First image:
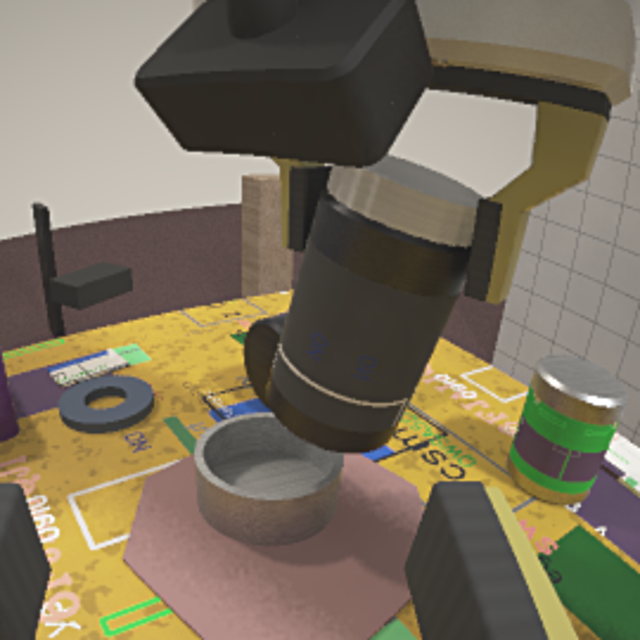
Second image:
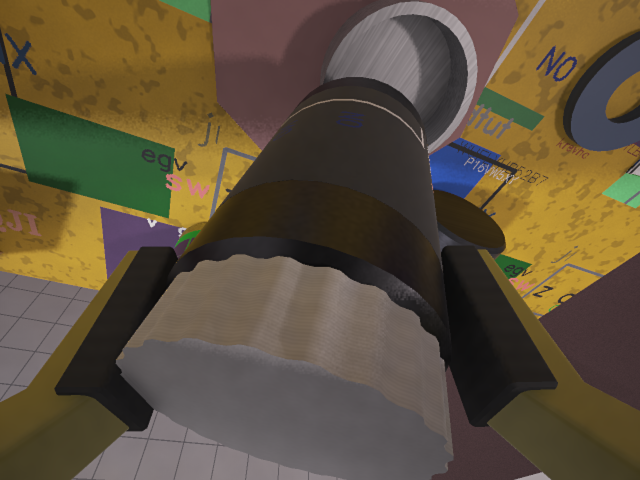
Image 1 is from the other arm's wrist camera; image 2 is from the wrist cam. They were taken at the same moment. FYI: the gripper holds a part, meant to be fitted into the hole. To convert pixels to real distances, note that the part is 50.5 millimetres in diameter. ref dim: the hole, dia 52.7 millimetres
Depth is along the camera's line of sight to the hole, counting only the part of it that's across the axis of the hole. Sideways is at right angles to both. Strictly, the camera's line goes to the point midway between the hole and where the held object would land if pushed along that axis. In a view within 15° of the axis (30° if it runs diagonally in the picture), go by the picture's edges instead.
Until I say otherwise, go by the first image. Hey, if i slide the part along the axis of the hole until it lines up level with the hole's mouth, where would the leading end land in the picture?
[325, 455]
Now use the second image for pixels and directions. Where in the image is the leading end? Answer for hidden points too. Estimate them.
[353, 151]
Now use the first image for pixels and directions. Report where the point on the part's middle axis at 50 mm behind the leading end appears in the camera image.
[373, 293]
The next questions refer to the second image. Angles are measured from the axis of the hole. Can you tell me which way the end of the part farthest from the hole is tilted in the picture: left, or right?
Left
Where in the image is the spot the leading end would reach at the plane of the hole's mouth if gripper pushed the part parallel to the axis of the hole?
[347, 129]
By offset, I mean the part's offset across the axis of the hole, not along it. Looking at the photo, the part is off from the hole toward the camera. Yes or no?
No
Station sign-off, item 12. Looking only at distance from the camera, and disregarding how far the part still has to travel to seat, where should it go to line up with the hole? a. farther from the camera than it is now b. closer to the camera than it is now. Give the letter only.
b
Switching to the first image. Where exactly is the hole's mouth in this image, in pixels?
[269, 451]
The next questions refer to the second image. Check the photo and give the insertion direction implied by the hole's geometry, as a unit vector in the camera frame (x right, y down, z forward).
[-0.02, -0.67, 0.75]
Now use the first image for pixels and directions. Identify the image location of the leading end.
[330, 410]
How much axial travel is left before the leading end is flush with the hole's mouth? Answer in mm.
21 mm
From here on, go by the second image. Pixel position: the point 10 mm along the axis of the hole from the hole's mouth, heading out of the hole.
[403, 106]
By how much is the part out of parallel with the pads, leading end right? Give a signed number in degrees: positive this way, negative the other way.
+13
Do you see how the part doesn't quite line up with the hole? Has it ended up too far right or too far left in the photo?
It's ended up too far left.
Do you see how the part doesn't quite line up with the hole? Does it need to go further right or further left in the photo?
It needs to go further right.
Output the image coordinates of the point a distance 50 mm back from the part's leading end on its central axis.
[327, 241]
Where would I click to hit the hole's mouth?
[397, 98]
